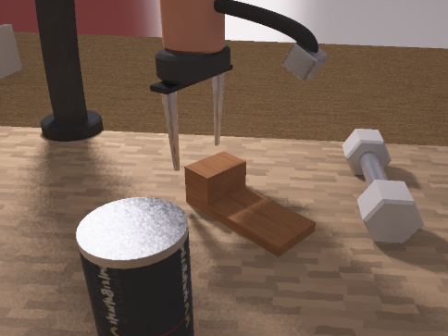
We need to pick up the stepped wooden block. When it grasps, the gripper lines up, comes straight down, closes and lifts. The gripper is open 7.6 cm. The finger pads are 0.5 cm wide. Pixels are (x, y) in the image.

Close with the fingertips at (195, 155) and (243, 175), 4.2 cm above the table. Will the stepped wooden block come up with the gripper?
Yes
